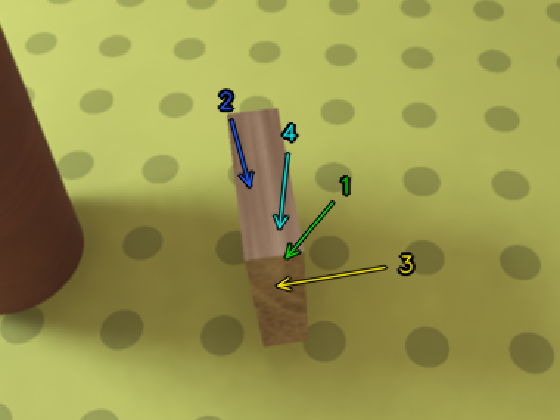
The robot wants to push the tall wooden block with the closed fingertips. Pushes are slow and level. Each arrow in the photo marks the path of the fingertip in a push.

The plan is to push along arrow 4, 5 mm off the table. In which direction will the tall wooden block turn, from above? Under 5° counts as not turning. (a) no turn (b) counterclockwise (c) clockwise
a
